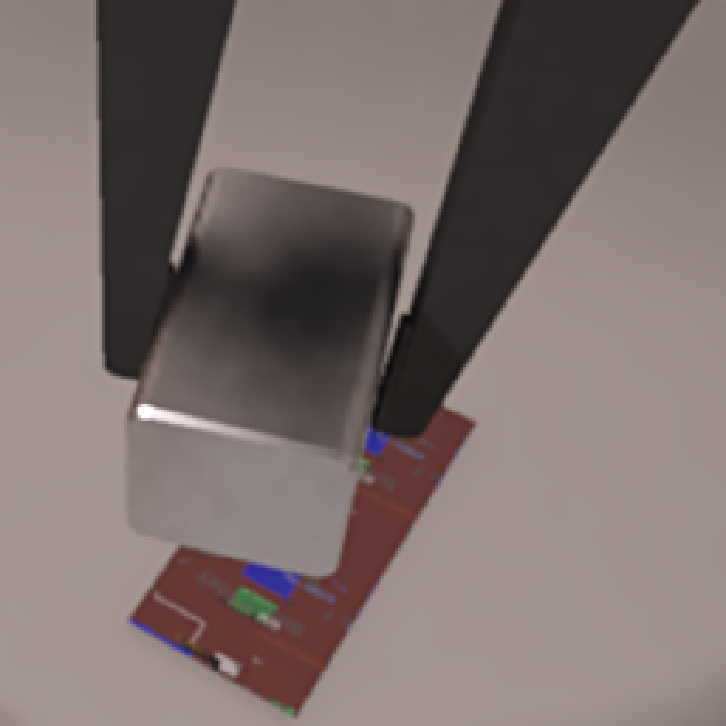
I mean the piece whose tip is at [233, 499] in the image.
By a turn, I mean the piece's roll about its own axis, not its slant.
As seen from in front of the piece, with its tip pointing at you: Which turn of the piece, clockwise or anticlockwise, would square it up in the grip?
clockwise
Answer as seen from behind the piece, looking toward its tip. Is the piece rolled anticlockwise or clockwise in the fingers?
clockwise
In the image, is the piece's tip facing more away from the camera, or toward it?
toward
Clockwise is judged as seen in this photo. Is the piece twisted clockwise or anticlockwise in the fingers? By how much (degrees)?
anticlockwise, 10°
